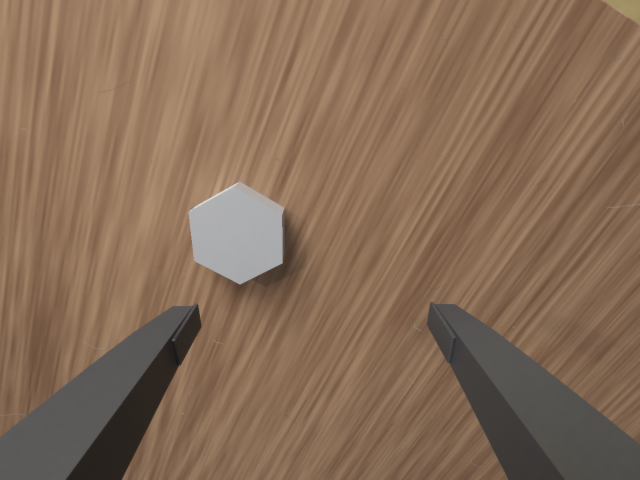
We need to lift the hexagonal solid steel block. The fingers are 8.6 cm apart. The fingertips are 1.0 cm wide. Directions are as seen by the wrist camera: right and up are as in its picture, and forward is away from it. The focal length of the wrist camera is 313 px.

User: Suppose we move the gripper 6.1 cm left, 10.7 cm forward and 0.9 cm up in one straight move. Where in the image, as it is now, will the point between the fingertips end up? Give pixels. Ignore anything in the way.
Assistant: [232, 266]

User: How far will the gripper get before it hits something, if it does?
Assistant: All the way

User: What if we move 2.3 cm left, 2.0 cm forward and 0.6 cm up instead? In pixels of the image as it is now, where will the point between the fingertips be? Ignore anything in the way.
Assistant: [264, 290]

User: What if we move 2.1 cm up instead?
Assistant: [314, 259]

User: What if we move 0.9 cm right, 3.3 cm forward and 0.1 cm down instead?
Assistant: [334, 300]

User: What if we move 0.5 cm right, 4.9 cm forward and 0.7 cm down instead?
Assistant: [325, 306]

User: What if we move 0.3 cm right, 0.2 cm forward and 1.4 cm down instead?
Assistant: [323, 350]

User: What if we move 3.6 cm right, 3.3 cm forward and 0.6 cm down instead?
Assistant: [391, 309]

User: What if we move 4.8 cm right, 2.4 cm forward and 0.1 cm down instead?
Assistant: [421, 303]

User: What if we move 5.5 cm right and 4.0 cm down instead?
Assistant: [460, 419]
